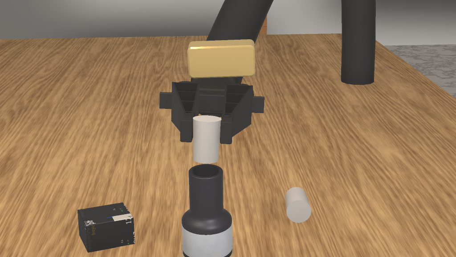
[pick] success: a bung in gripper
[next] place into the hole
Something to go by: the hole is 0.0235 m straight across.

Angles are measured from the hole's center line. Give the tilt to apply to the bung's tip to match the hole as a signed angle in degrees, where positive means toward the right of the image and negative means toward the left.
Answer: +3°

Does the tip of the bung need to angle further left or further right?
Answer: Further right

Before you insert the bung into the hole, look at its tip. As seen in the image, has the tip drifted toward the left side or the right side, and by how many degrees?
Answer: The left side, 3 degrees

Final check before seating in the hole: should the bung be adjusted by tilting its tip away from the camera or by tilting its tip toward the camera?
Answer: It should be adjusted by tilting its tip 8° away from the camera.

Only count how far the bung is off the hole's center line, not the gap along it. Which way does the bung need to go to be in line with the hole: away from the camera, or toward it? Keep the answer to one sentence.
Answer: It needs to go toward the camera.
